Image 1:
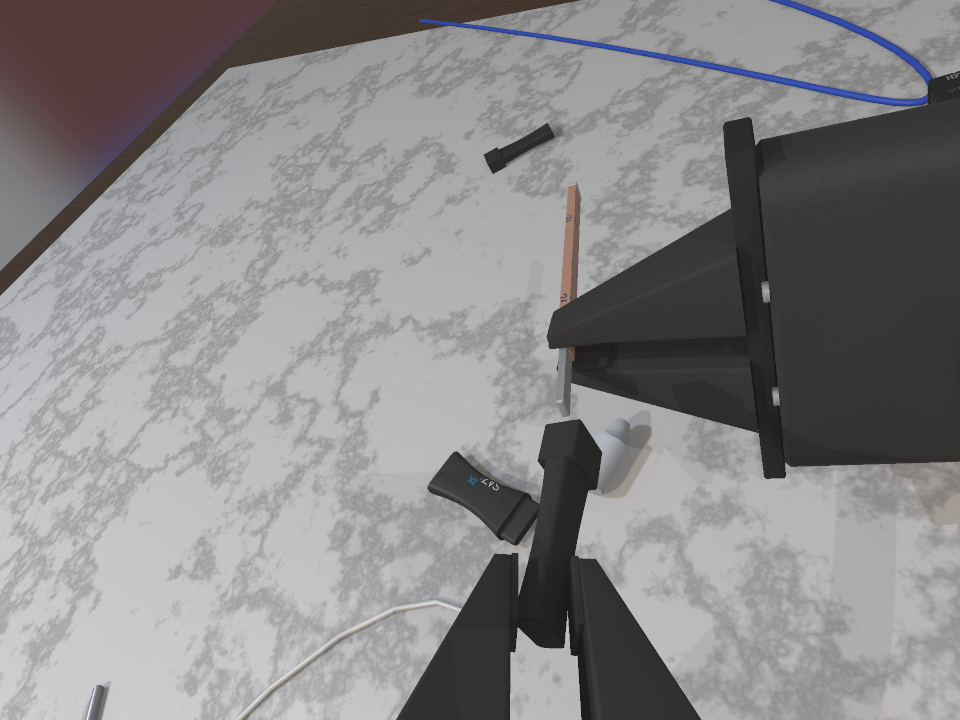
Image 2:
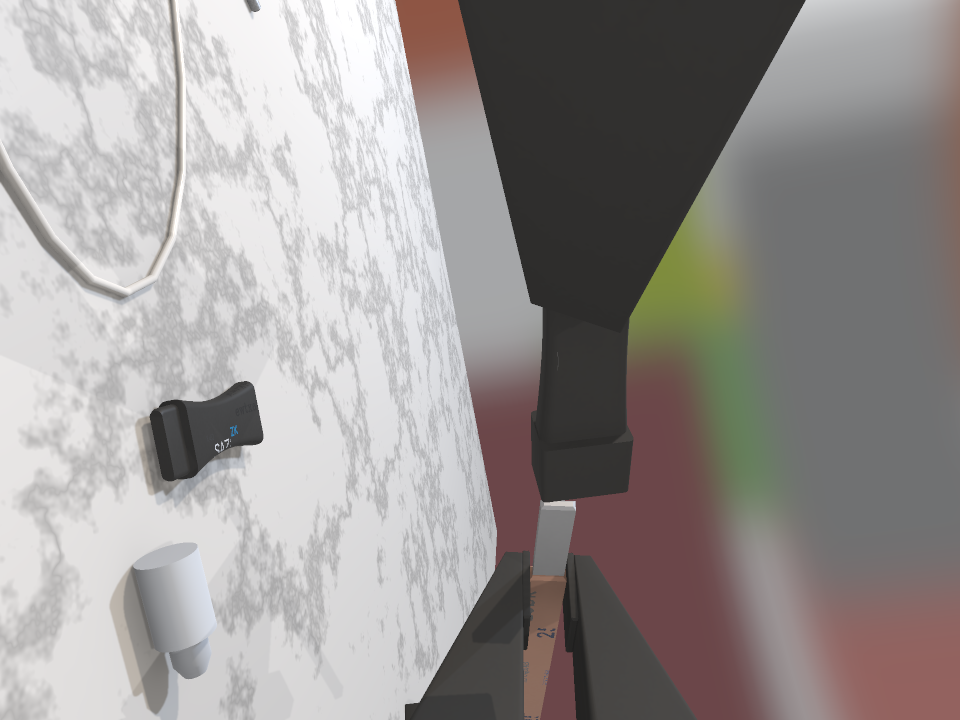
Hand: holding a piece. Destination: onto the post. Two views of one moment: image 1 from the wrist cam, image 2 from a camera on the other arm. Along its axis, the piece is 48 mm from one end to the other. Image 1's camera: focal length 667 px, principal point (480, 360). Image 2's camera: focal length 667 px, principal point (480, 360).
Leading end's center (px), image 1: (574, 438)
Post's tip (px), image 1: (562, 409)
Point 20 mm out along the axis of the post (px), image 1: (559, 469)
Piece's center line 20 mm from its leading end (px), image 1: (561, 509)
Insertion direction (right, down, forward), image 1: [0.13, -0.64, 0.75]
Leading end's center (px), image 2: (578, 477)
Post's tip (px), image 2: (558, 503)
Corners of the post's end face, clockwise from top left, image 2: (543, 500), (572, 501), (573, 506), (543, 505)
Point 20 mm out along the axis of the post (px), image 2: (570, 426)
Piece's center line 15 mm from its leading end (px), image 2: (581, 402)
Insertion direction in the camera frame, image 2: [-0.01, 0.74, 0.67]
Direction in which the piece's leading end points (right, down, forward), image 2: [0.05, 0.83, 0.56]
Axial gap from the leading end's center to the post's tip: 12.5 mm
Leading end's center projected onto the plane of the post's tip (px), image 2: (570, 522)
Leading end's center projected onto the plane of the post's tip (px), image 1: (575, 402)
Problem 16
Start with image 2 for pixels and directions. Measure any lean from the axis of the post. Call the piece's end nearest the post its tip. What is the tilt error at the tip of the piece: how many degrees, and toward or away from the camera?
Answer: 7.2° toward the camera
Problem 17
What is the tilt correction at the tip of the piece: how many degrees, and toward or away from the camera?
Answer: 7.2° away from the camera
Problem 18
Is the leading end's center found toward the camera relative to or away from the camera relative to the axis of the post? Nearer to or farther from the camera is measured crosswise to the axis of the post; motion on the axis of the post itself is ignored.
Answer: Toward
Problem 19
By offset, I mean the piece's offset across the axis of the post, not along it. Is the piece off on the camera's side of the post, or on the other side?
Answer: the camera's side
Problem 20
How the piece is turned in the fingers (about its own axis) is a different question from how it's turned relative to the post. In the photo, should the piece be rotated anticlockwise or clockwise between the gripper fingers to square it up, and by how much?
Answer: It should be rotated 31.2° clockwise between the fingers.
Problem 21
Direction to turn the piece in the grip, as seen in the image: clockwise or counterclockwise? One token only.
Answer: clockwise
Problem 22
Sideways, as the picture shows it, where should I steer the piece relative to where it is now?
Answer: Further left
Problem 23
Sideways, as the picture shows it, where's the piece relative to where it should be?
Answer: Too far right
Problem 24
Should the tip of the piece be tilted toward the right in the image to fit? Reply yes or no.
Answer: no
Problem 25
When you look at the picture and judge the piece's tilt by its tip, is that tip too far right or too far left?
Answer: The tip is too far right.
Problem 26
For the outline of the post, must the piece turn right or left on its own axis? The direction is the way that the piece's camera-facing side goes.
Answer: Left
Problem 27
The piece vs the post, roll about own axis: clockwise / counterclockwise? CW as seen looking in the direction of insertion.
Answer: Counterclockwise
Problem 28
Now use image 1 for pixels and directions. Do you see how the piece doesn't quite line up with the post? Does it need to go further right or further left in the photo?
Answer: It needs to go further left.
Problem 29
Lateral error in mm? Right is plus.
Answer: 3.2 mm
